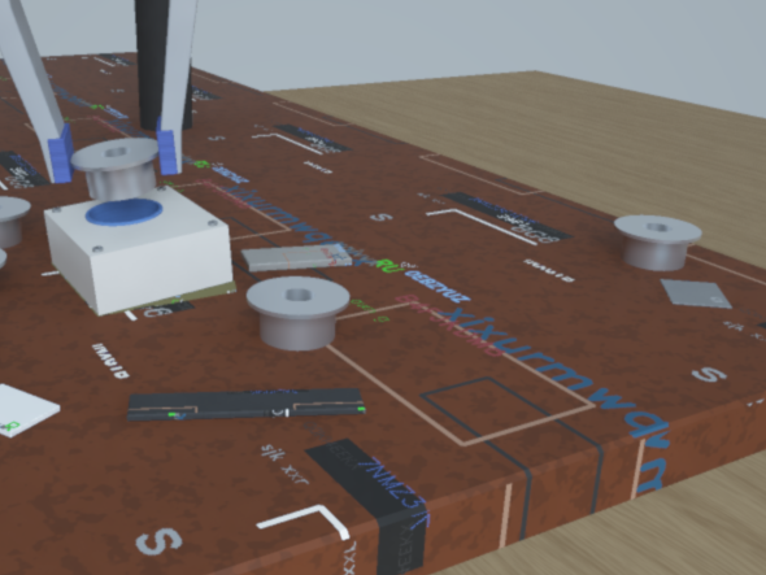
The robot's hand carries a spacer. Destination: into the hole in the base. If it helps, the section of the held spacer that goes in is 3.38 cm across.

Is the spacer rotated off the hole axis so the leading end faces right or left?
Right
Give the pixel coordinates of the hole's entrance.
x=124, y=210
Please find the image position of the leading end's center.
x=123, y=188
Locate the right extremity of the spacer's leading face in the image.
x=156, y=183
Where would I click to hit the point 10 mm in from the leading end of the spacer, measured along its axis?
x=119, y=170
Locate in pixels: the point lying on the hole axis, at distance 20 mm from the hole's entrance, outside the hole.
x=119, y=172
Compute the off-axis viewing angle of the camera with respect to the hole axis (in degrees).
71.8
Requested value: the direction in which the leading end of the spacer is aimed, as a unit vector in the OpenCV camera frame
[0.11, 0.90, 0.43]
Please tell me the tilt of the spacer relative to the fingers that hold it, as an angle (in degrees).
4.7
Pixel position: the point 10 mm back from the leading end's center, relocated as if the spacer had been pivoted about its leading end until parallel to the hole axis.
x=120, y=169
